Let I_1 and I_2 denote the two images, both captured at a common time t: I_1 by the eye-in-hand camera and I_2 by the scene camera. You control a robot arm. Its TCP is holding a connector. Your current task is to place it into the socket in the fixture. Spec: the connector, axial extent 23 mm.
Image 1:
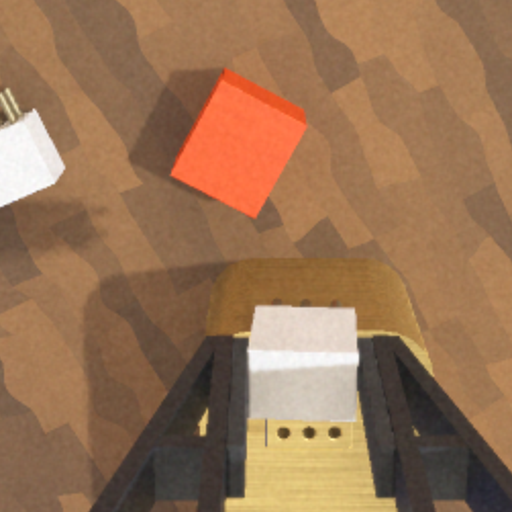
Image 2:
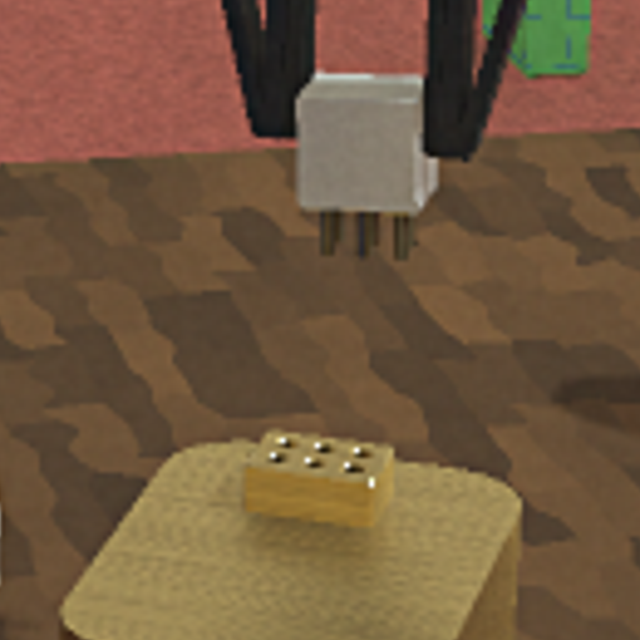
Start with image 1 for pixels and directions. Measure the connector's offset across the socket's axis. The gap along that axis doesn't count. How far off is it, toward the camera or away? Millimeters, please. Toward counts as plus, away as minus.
+30.8 mm
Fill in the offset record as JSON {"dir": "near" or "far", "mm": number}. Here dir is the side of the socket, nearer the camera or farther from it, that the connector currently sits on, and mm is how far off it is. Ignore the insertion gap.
{"dir": "near", "mm": 30.8}
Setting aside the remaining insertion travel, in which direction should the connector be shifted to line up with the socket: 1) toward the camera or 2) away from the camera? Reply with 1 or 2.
2
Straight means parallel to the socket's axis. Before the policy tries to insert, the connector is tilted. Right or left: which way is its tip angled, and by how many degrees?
Right, 4 degrees
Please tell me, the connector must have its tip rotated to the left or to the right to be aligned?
To the left.
